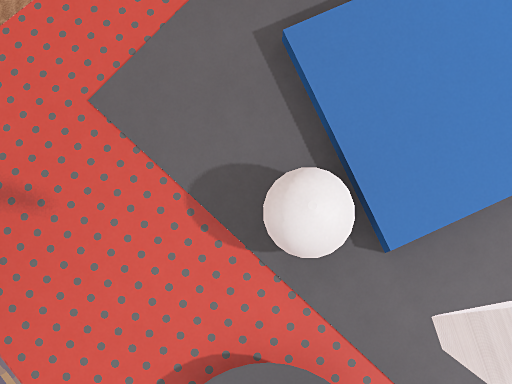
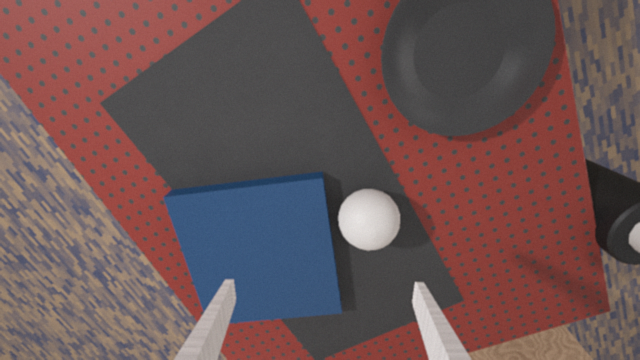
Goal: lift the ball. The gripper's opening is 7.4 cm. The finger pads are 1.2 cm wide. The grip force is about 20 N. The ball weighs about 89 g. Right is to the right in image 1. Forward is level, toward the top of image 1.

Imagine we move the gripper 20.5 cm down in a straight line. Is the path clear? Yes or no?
Yes
